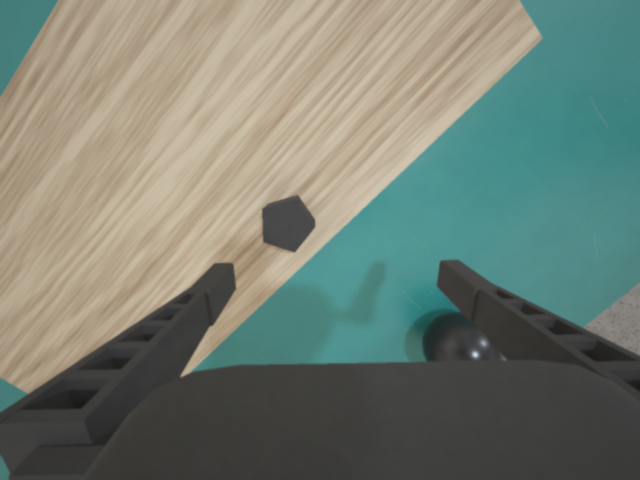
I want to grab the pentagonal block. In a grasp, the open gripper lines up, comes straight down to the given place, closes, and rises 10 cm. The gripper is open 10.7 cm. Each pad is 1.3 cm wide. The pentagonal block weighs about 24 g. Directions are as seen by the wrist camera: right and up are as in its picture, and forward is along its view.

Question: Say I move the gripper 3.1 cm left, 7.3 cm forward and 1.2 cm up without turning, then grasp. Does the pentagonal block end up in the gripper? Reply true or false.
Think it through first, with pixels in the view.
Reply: Open fingertips: (225, 248) and (358, 246)
Their height above the table: 0.6 cm
Way in: clear.
The fingers overlap it by 2.0 cm from their tips.
They only catch its edge, so the first finger pushes it aside.
Answer: false
